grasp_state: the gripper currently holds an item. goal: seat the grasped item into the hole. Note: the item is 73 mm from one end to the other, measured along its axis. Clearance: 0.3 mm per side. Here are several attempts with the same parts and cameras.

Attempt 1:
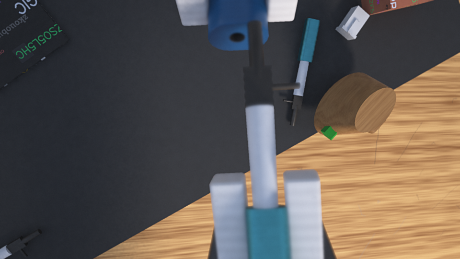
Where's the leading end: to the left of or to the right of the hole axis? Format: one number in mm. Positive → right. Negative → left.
4.7

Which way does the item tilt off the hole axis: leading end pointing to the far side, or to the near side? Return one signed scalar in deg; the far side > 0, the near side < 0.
-15

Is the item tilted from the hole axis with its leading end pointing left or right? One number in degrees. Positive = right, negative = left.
-1

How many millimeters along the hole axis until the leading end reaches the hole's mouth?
2.0 mm

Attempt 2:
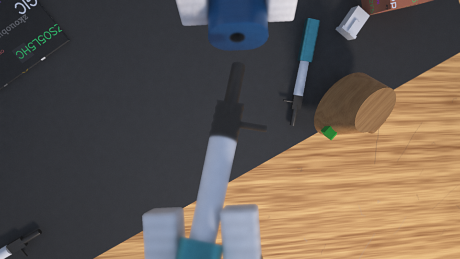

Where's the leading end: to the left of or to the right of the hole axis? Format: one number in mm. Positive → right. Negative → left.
0.2

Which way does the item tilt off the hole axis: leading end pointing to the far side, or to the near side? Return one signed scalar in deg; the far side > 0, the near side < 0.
-1

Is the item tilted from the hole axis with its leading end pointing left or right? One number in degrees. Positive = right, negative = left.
12

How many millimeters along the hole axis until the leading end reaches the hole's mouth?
8.9 mm

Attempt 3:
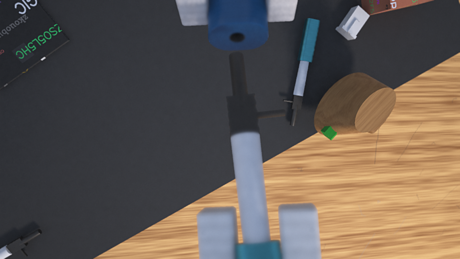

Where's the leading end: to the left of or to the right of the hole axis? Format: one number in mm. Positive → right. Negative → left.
-0.5

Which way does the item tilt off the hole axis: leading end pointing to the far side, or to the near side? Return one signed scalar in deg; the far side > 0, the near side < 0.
-5

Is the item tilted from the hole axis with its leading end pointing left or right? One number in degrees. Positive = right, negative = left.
-4

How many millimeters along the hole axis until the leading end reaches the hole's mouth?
8.7 mm

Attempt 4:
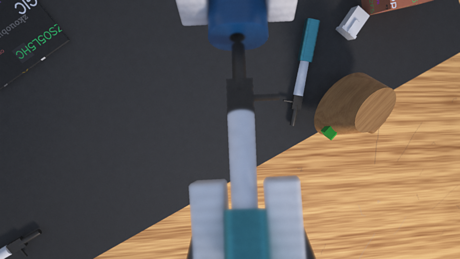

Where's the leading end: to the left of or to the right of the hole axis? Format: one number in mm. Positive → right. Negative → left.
0.2

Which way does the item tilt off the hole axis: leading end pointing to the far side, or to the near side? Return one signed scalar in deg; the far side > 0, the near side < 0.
2

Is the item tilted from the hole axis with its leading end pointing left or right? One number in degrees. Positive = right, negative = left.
0

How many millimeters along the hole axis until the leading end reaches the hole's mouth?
1.9 mm

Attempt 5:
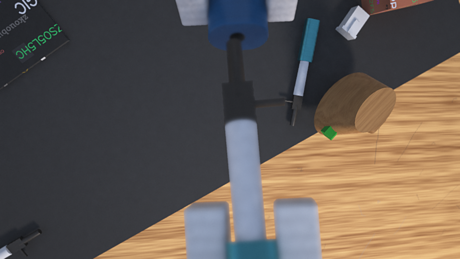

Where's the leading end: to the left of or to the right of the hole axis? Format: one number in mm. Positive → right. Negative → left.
-1.0

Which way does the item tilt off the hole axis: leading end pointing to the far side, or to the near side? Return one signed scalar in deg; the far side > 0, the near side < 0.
0

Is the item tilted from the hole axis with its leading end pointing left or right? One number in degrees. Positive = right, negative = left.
-3

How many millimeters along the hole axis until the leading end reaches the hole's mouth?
8.7 mm

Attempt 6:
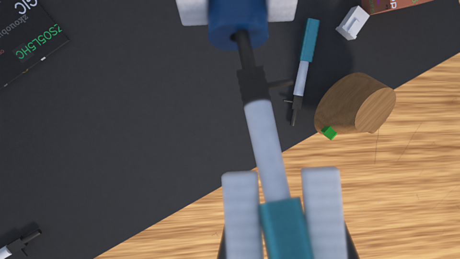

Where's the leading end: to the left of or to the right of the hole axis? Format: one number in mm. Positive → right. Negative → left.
1.3

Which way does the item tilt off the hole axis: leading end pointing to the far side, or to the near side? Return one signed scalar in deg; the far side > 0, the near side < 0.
-3

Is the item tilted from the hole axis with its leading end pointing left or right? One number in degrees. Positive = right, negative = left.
-9

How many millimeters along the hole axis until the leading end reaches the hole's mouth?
0.4 mm
